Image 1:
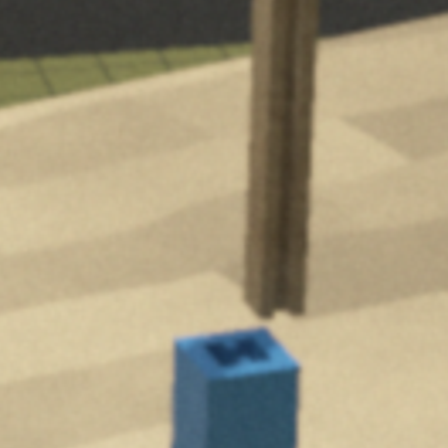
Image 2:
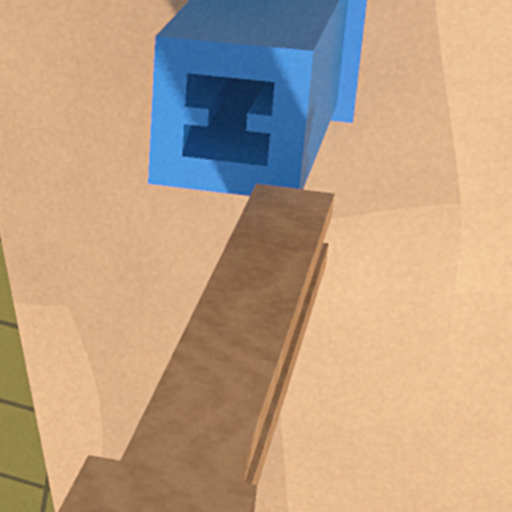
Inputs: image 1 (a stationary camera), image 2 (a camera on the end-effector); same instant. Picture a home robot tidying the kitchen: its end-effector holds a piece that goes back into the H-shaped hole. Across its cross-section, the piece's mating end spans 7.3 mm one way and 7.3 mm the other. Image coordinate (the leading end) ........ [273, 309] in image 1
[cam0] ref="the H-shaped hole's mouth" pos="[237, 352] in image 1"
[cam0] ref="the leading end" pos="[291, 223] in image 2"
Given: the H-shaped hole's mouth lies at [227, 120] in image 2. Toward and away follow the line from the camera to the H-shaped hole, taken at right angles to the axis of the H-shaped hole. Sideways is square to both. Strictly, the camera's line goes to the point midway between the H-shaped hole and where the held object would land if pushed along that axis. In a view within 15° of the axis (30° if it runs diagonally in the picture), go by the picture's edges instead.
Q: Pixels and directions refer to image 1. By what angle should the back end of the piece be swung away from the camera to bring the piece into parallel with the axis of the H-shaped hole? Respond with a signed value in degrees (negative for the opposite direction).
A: 0

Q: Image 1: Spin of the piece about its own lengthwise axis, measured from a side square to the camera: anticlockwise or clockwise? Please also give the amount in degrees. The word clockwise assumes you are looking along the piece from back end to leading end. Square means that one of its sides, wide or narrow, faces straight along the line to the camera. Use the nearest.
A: Unclear from this view: probably between 12 degrees anticlockwise and 45 degrees anticlockwise. A closer look or another angle would help.

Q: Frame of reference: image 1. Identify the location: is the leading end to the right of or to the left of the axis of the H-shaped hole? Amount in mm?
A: 5 mm right

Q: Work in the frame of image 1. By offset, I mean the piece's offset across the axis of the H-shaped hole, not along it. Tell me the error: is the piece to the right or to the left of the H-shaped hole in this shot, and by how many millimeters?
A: To the right, 5 millimeters

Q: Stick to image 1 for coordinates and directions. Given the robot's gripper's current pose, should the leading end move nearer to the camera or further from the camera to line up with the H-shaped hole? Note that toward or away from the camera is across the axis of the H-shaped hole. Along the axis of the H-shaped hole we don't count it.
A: Nearer

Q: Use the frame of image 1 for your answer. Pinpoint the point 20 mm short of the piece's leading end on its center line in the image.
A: [278, 187]

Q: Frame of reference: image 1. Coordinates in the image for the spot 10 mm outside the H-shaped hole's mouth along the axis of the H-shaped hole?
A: [239, 291]

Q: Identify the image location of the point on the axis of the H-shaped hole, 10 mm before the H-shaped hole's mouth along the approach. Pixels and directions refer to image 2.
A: [206, 153]

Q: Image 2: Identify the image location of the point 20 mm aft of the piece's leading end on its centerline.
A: [257, 311]

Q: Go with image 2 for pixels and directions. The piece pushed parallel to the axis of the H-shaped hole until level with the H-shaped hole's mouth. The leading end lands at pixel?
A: [295, 213]

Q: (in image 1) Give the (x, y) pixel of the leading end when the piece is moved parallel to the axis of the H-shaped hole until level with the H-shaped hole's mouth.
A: [273, 325]
